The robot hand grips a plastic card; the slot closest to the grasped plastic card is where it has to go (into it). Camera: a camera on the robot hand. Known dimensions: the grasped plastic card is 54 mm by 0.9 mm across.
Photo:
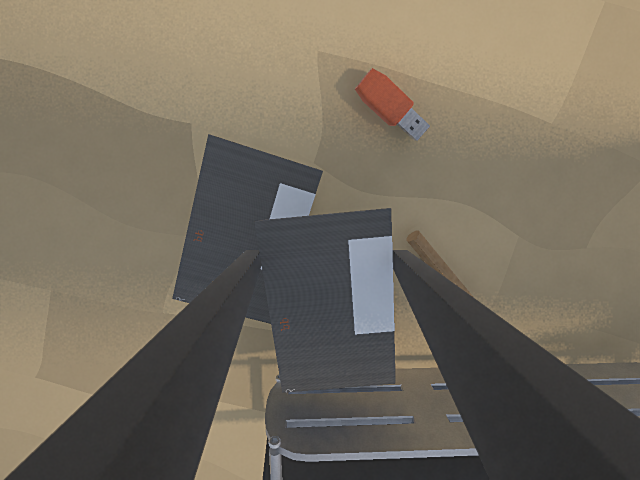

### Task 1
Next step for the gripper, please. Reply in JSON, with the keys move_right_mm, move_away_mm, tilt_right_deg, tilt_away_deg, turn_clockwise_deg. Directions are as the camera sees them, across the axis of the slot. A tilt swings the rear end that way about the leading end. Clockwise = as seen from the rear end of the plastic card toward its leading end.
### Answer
{"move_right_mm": 3.2, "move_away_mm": 5.2, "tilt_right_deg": 5, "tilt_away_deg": 2, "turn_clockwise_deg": -2}
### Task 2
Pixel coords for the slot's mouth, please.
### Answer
(345, 389)
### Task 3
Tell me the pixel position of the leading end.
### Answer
(338, 387)
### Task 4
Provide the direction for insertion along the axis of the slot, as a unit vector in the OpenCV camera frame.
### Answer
[0.00, 0.95, 0.31]
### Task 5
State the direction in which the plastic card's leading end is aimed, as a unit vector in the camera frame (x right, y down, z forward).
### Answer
[0.10, 0.94, 0.32]
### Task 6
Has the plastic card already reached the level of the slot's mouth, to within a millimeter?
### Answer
no
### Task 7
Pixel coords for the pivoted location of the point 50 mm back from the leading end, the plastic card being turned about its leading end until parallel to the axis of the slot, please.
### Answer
(341, 293)
